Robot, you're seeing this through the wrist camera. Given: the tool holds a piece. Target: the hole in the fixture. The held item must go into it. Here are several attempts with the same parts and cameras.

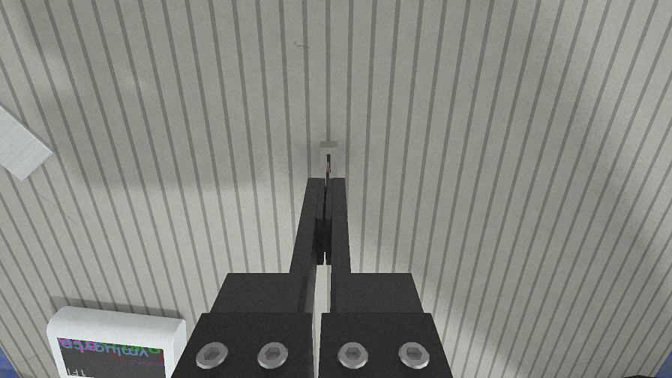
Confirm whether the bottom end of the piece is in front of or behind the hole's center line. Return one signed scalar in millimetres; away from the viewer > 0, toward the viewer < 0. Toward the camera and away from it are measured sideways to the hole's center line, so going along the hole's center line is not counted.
0
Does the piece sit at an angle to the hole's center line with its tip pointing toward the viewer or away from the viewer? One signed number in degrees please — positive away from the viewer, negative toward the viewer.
0
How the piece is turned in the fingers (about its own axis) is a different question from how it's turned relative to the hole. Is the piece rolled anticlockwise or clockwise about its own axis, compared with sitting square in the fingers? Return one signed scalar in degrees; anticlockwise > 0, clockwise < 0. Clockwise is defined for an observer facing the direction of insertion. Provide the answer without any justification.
0
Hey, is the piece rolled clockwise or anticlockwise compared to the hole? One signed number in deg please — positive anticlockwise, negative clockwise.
-1
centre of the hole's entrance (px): (328, 163)

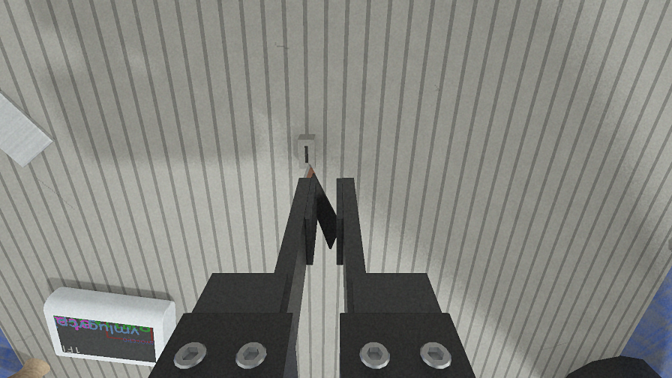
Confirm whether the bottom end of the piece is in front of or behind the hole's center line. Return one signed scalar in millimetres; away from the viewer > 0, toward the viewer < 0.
-1
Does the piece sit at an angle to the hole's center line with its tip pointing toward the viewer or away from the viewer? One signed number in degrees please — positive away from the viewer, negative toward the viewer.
5
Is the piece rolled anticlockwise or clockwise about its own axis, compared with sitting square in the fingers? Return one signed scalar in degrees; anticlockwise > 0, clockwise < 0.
-21
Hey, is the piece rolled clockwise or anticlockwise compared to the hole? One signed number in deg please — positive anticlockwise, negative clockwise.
-22
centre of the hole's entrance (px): (306, 154)

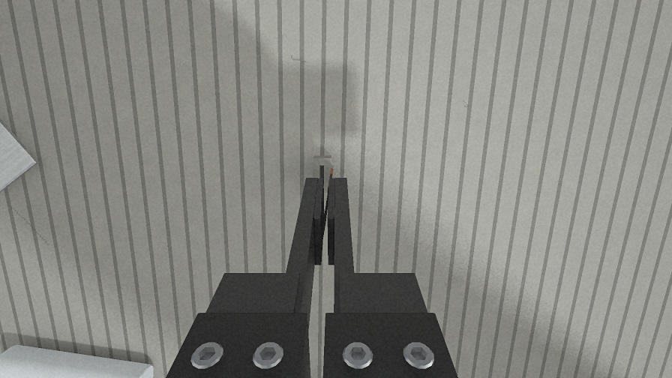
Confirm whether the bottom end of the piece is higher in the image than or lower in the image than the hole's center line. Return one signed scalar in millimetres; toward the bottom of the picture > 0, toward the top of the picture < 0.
-1
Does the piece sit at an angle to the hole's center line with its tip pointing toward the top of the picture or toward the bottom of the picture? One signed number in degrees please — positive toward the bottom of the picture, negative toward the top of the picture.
-9
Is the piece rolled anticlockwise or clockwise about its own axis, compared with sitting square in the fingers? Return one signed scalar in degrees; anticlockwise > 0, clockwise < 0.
-9
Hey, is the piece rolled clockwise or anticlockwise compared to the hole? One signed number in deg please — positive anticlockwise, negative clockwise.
-9
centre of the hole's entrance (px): (322, 175)

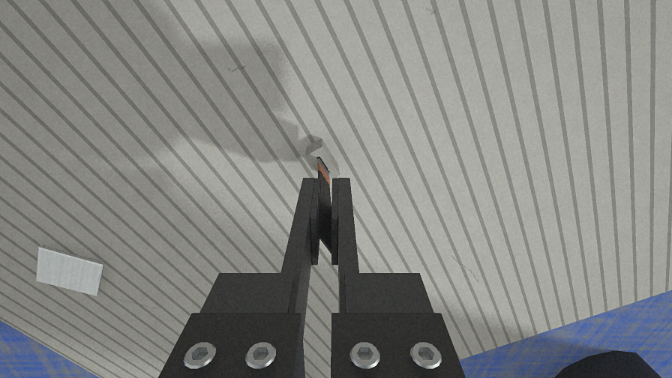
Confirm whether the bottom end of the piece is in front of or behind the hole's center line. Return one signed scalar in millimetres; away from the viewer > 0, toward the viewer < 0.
0
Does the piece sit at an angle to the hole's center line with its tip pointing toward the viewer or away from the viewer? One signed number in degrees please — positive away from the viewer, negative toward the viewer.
0
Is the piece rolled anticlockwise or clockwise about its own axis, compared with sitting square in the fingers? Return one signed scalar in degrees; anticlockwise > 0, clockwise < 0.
29
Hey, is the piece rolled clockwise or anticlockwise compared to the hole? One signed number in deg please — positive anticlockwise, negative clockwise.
0
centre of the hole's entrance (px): (323, 165)

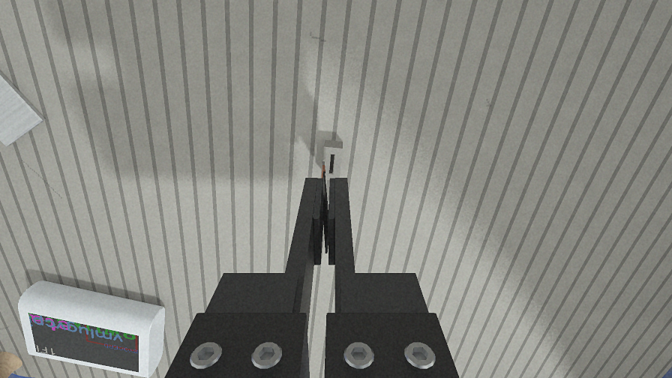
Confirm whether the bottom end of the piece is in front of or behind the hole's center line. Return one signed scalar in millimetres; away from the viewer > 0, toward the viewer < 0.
2
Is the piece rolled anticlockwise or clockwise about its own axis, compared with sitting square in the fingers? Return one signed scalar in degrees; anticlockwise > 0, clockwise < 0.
-6
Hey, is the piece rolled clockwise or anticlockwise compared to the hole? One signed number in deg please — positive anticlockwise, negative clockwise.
-1
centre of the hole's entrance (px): (331, 164)

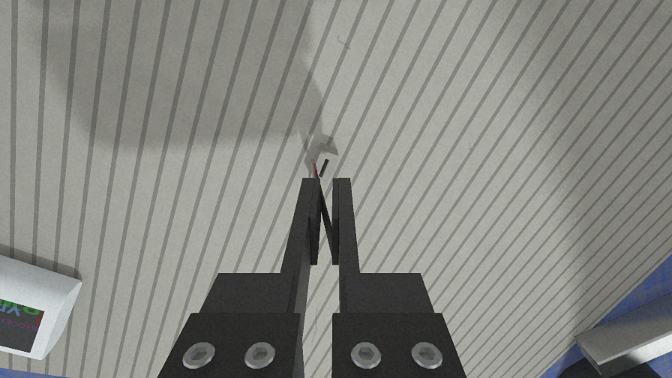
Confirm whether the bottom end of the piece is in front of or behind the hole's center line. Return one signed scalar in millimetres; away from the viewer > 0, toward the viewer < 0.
-2
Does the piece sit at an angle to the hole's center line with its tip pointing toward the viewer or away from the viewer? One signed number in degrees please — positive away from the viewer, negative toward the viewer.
-2
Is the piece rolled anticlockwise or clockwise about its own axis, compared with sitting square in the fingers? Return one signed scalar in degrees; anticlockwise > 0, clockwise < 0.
0
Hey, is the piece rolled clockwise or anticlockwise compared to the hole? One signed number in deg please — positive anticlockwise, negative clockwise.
22
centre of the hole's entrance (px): (323, 168)

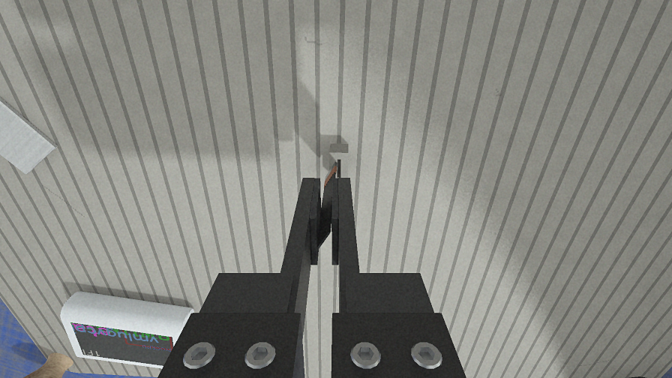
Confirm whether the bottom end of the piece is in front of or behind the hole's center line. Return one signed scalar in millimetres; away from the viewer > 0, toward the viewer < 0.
0
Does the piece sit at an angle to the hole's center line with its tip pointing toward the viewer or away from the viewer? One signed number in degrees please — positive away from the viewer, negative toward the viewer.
4
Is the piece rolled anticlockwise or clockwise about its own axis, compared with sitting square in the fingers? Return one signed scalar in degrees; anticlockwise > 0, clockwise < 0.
-31
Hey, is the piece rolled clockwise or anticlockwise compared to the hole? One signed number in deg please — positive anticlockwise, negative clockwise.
-31
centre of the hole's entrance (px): (338, 168)
